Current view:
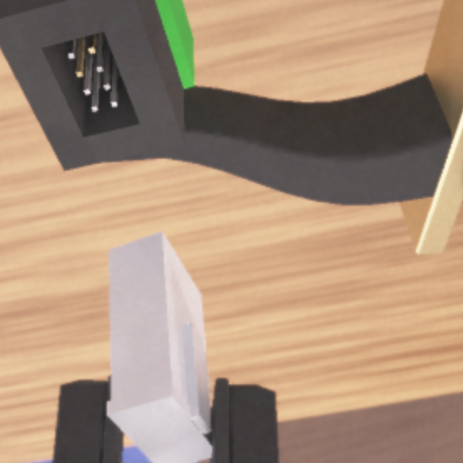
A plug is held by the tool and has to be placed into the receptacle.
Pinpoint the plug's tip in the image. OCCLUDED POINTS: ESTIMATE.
[156, 271]
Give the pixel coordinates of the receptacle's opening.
[93, 87]
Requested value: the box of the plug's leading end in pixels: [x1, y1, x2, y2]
[108, 229, 200, 308]
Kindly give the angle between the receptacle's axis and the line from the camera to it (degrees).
38
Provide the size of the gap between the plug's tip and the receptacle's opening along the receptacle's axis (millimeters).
17
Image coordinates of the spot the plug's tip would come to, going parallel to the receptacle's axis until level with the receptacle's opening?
[156, 191]
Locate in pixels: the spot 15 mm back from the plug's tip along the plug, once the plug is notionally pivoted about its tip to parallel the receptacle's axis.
[156, 353]
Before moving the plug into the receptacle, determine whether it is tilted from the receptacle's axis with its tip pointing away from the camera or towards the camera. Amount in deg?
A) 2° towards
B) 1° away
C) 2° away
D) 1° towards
C
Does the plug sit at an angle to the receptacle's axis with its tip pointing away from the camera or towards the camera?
away
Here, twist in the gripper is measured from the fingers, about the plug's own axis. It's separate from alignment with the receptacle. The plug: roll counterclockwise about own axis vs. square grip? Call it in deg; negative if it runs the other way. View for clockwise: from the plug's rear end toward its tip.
24
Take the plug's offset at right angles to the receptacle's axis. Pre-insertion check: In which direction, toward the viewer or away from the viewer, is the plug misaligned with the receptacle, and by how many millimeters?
Away from the viewer, 19 mm
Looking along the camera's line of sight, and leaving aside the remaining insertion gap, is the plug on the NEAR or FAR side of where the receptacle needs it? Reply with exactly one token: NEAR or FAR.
FAR
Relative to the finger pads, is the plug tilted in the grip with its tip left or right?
left
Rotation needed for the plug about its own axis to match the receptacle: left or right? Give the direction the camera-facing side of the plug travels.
right
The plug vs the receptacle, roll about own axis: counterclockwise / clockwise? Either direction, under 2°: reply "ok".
counterclockwise
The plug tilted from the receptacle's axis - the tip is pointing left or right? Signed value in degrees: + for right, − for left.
-3
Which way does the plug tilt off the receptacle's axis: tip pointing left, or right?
left
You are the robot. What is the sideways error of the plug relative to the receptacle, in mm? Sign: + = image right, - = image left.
+10 mm
